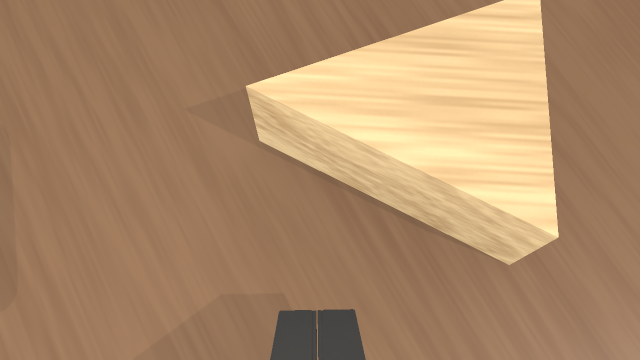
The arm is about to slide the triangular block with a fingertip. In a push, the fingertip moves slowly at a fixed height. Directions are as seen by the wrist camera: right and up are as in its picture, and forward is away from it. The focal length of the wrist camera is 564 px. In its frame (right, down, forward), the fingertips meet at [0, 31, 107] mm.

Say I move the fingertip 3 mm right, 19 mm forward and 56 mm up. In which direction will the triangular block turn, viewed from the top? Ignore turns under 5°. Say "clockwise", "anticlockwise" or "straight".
clockwise
